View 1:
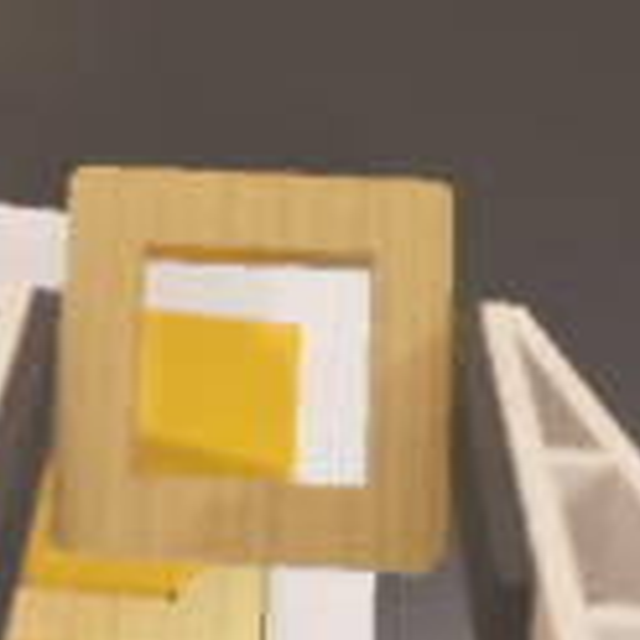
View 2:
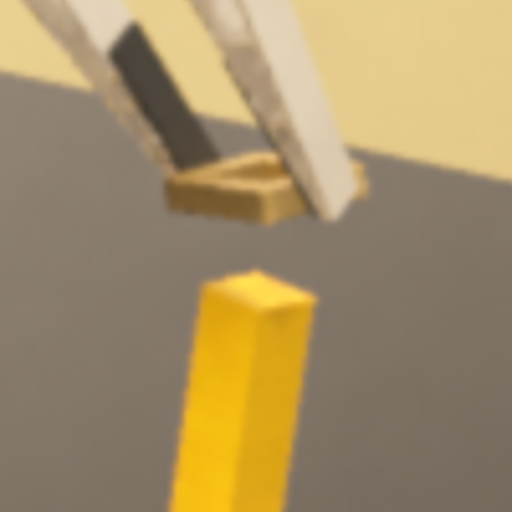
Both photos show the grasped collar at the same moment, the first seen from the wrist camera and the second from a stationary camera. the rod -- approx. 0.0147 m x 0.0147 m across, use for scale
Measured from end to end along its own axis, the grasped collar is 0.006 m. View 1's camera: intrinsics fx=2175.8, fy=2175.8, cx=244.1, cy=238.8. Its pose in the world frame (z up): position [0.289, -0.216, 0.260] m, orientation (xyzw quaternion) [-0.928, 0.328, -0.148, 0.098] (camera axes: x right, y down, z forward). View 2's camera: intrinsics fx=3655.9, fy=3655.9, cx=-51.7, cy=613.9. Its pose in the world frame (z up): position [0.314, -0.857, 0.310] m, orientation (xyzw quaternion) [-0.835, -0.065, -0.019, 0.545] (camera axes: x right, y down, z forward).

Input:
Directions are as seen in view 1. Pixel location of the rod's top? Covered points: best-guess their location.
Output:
(206,405)
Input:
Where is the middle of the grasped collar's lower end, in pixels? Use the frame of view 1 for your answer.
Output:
(253,377)
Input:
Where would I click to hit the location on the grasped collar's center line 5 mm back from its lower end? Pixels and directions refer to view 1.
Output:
(254,365)
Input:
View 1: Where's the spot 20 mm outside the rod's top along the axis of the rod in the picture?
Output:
(262,345)
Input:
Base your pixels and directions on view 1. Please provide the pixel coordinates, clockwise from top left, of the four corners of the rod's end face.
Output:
(120,304), (302,324), (293,506), (106,489)
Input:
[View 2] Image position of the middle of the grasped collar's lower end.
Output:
(265,203)
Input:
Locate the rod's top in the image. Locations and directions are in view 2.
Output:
(258,291)
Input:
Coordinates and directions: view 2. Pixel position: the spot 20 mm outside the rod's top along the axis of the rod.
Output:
(273,188)
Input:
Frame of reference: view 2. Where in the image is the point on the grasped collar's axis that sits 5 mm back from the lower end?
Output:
(264,177)
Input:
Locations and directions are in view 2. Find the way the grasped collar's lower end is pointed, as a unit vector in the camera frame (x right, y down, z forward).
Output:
[0.08, 0.95, 0.30]
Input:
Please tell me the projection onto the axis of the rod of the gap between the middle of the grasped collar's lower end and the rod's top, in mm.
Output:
17.2
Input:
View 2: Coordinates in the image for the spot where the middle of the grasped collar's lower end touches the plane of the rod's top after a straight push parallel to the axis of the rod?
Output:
(252,292)
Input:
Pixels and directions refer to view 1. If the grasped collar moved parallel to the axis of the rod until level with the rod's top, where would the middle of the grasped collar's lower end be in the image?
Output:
(206,426)
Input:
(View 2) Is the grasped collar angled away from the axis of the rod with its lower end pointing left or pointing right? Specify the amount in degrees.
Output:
11° right
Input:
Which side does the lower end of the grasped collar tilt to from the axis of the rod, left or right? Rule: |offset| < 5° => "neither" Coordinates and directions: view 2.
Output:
right
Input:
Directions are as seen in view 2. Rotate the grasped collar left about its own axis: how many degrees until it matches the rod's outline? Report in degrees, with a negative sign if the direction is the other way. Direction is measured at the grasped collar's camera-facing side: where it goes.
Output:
1
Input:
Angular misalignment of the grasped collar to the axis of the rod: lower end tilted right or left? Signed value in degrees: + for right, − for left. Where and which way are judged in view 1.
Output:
12
